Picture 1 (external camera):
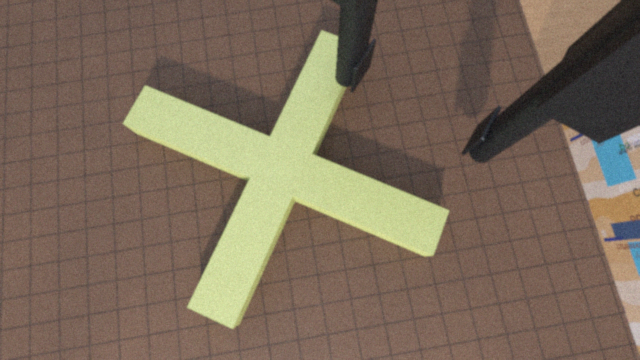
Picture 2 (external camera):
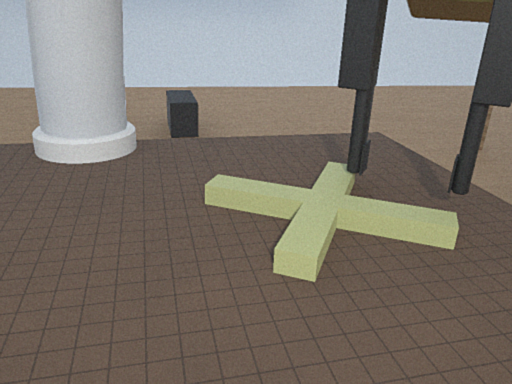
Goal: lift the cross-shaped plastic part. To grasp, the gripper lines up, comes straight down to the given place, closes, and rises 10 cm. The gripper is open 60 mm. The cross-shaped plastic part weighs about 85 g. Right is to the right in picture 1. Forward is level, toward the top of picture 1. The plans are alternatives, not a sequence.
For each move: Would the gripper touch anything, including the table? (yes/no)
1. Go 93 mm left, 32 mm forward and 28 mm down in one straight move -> yes
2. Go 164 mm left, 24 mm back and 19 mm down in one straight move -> yes
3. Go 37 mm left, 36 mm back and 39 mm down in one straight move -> yes
